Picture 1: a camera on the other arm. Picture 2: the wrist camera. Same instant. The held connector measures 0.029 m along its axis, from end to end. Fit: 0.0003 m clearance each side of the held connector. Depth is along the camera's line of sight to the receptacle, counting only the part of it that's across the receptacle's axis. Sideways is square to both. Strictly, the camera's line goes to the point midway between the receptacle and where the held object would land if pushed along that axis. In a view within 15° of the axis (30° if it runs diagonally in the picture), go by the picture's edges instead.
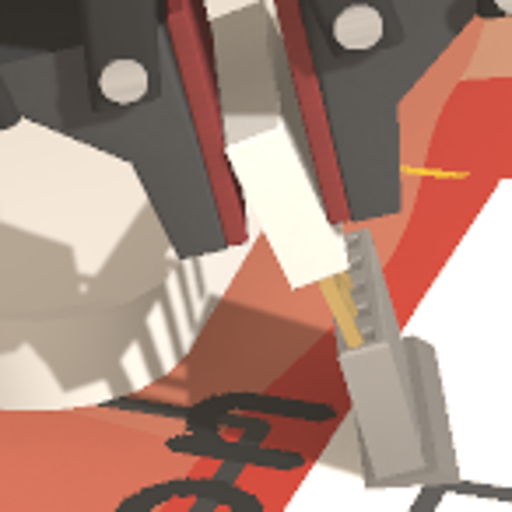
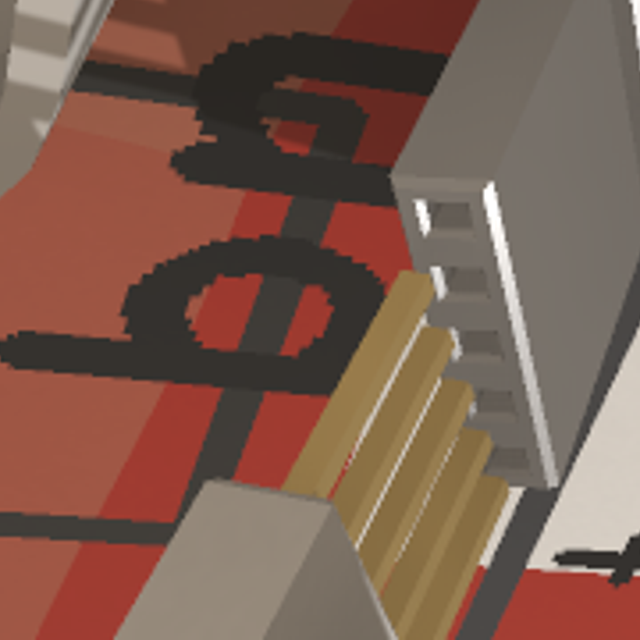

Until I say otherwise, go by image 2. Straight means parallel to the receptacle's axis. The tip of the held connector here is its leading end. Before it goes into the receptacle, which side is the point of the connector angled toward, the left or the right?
It's angled toward the right.
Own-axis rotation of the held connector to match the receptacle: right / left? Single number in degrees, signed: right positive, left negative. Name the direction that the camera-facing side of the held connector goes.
0
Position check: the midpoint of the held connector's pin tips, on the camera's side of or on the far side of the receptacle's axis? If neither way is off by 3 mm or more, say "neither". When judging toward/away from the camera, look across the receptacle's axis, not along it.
neither
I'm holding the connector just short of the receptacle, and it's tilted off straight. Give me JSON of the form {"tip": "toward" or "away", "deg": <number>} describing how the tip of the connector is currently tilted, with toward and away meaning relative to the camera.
{"tip": "toward", "deg": 7}
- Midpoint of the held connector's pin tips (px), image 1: [346, 286]
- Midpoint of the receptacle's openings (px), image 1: [353, 288]
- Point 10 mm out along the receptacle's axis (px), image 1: [329, 209]
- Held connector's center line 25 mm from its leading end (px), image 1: [258, 101]
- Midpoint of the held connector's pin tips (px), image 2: [459, 387]
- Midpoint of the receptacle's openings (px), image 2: [476, 346]
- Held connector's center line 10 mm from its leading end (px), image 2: [350, 609]
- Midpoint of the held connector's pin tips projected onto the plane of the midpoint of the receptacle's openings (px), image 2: [469, 363]
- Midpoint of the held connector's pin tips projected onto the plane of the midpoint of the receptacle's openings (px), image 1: [349, 296]
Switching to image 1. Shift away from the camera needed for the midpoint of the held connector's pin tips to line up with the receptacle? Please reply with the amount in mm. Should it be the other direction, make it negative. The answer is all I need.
1.4
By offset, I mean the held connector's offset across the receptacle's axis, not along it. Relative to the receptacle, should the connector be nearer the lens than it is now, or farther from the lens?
Farther
